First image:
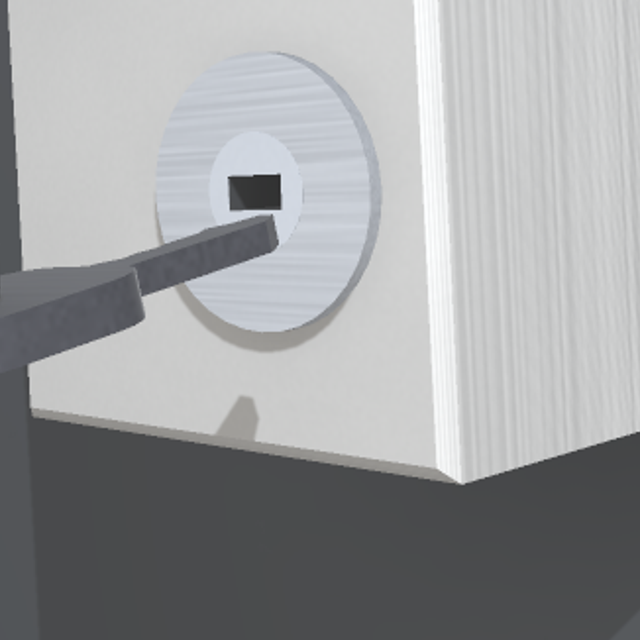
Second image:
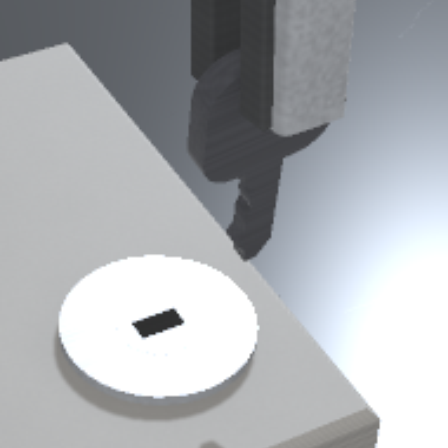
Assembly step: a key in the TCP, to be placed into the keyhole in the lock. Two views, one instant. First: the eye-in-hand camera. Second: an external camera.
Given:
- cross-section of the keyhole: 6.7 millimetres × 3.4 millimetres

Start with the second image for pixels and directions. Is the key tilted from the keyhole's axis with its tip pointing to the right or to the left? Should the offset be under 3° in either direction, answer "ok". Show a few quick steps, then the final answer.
Tip at (244, 252)
20 mm back along its center line: (258, 156)
If it were straight, that would be at (255, 136)
The difference has a component of 4.0 px to the right
At about 7.88 px/mm, that's 4.0 / 7.88 = 0.5 mm
Its tail end leans asin(0.5 / 20) = 1° that way, so its tip points to the left
Answer: ok
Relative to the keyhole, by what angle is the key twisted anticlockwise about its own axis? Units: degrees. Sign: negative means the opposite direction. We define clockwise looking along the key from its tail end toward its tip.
3
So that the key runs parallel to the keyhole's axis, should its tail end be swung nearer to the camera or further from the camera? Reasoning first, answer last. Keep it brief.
Tip at (244, 252)
20 mm back along its center line: (258, 156)
If it were straight, that would be at (255, 136)
The difference has a component of 17.6 px nearer to the camera
At about 4.93 px/mm, that's 17.6 / 4.93 = 3.6 mm
Its tail end leans asin(3.6 / 20) = 10° that way, so its tip points further from the camera
Answer: further
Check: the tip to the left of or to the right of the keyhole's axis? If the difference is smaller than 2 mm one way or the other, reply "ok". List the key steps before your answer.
Tip at (244, 252), keyhole at (158, 323)
Gap along the axis ≈ 11.1 mm
Pushed straight in, it lands at (239, 311)
Its miss has a component of 79.8 px to the right
Scale that way ≈ 7.21 px/mm
Offset = 79.8 / 7.21 = 11.1 mm
Answer: right
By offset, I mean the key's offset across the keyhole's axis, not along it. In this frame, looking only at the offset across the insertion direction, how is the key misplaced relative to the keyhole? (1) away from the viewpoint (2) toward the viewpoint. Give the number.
1
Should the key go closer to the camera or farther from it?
Closer
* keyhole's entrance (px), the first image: (254, 192)
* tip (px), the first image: (268, 229)
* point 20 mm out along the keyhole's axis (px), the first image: (103, 205)
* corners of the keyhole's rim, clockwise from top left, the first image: (228, 176), (280, 174), (282, 209), (229, 210)
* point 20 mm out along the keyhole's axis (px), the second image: (163, 214)
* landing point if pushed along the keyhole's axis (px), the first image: (349, 221)
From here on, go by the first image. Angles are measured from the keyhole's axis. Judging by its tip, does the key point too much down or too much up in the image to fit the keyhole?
up
